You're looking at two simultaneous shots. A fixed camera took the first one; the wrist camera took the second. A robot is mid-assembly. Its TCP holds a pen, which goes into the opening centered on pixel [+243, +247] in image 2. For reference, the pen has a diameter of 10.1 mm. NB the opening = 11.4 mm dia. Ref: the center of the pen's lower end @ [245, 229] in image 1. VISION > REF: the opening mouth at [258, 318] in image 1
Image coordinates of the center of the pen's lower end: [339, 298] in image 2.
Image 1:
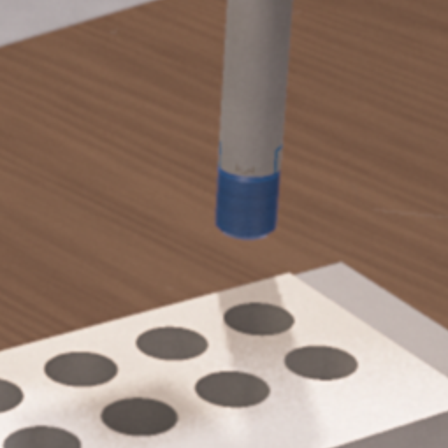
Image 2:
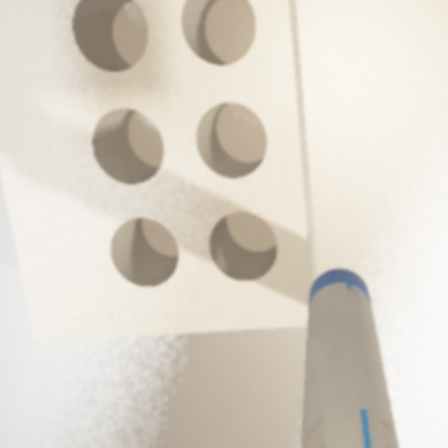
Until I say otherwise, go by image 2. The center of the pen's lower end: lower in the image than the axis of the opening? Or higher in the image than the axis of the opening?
Lower
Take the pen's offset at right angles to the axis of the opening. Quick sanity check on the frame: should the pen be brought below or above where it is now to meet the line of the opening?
Above
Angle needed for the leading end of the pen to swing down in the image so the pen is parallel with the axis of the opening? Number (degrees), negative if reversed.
1
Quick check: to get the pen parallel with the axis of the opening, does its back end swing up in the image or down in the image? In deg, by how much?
Up, 1 deg
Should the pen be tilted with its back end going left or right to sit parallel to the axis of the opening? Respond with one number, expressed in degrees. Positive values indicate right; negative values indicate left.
-1
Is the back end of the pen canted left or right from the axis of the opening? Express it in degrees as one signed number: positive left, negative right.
-1
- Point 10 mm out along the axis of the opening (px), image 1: [262, 261]
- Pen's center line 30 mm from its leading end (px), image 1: [256, 53]
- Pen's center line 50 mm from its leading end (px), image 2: [346, 399]
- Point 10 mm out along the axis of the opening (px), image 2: [237, 258]
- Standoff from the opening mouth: 7.4 mm
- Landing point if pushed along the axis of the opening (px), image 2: [339, 288]
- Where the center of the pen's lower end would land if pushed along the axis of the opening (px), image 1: [243, 270]
